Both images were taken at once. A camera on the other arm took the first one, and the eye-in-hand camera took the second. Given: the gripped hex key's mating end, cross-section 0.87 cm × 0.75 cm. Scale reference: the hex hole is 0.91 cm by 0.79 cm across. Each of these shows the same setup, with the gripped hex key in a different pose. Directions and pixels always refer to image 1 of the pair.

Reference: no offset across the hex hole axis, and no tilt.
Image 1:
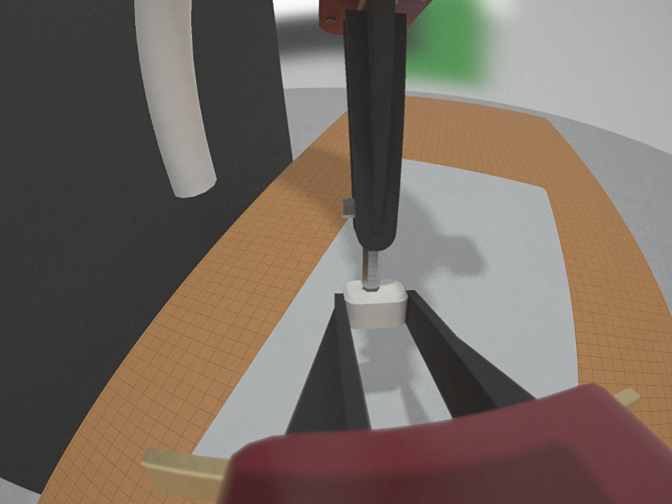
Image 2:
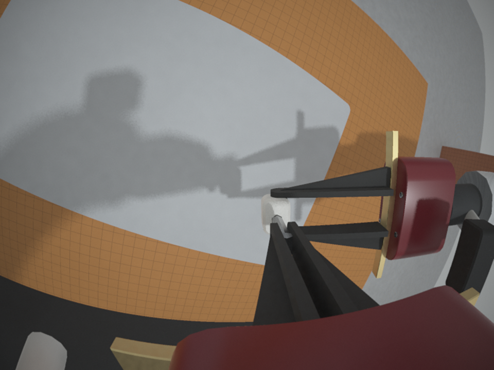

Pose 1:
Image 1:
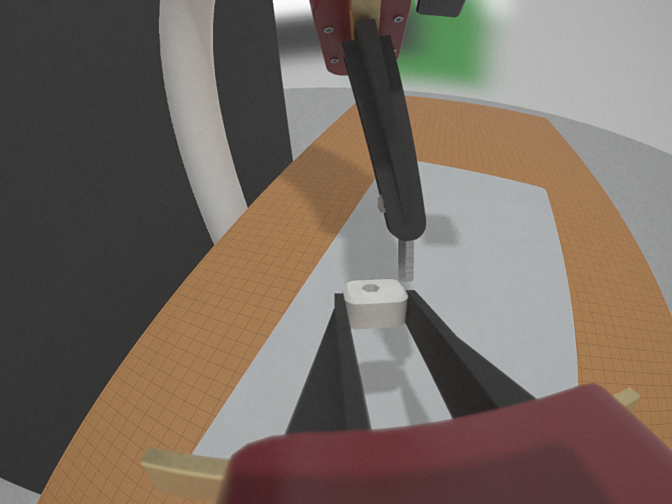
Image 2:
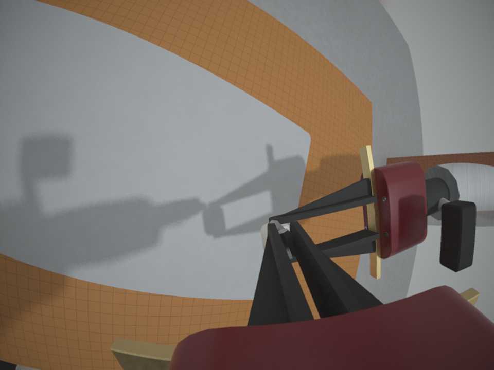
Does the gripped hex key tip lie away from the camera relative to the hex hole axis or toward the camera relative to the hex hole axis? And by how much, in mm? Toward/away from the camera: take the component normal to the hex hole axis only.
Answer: 8.6 mm away

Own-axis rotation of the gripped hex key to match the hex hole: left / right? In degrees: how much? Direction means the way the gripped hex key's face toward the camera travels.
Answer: 12° left

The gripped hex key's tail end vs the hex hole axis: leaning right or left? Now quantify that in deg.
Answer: 3° left
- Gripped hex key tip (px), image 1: (405, 280)
